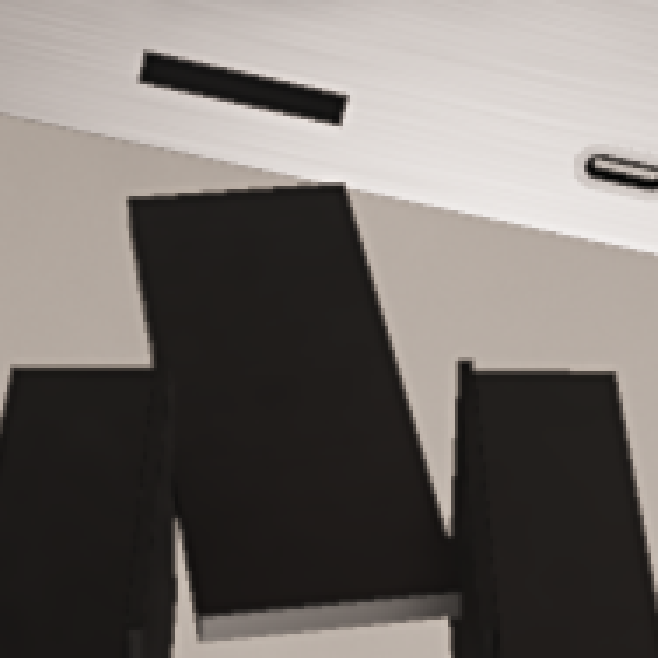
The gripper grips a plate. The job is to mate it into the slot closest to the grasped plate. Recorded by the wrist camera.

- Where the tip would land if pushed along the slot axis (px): x=243, y=89
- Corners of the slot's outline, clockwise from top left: x=144, y=49, x=350, y=94, x=341, y=127, x=137, y=82
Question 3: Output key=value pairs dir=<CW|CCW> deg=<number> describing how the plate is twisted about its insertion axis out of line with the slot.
dir=CCW deg=13
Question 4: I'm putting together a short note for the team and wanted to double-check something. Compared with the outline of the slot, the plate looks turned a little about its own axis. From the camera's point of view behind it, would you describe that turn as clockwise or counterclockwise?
Counterclockwise
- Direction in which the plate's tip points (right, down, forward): [-0.17, -0.62, 0.77]
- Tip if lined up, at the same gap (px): x=236, y=199
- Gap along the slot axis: 23.5 mm
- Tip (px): x=236, y=201
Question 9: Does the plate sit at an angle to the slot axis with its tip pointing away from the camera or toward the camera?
Toward
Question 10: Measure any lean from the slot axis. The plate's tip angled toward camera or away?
toward
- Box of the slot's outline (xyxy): [137, 49, 350, 127]
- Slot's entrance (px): x=244, y=88
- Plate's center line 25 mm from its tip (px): x=275, y=369
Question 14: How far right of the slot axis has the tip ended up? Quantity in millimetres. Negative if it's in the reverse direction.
0.0
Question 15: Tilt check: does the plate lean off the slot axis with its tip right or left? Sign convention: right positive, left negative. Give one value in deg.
-10
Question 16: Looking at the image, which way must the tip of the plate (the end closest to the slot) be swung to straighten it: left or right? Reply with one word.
right
